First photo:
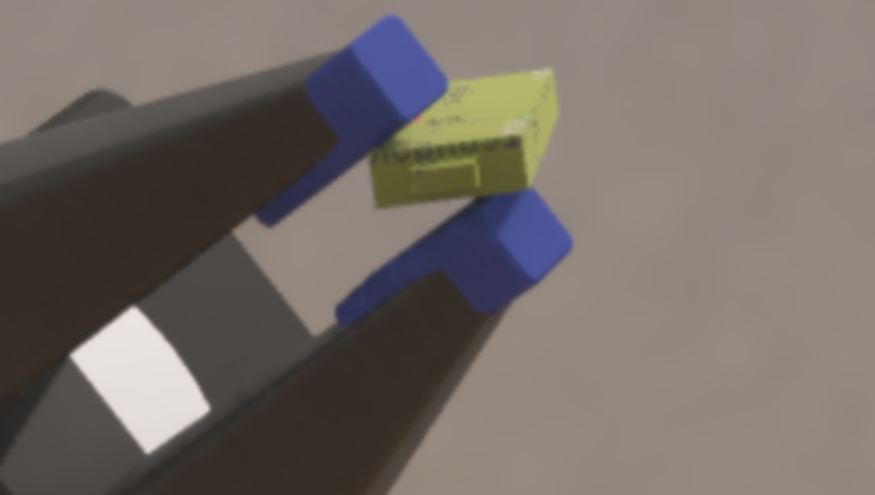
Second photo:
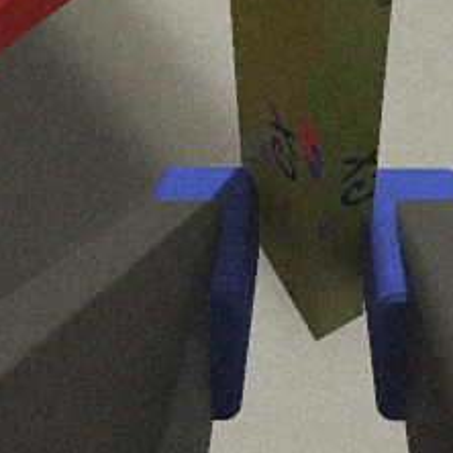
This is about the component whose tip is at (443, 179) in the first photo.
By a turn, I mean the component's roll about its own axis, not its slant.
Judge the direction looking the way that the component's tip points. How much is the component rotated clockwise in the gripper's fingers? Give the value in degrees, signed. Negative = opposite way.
-30

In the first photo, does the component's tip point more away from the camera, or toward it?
toward

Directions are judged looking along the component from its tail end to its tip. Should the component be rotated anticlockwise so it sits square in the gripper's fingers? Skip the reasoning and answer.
no

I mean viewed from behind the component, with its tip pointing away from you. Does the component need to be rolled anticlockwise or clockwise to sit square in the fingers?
clockwise
